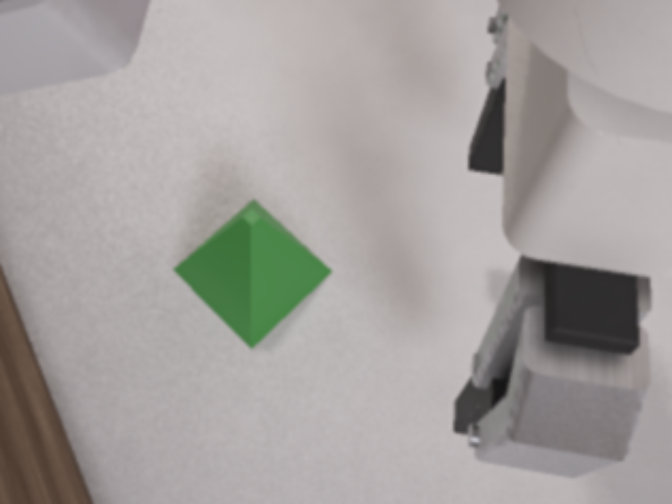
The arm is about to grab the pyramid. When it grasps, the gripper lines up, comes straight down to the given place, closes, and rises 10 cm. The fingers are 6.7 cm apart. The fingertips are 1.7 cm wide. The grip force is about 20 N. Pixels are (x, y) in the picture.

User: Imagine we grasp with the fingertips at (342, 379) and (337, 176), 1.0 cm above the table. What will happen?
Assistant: A finger catches its edge, and pushes it aside.
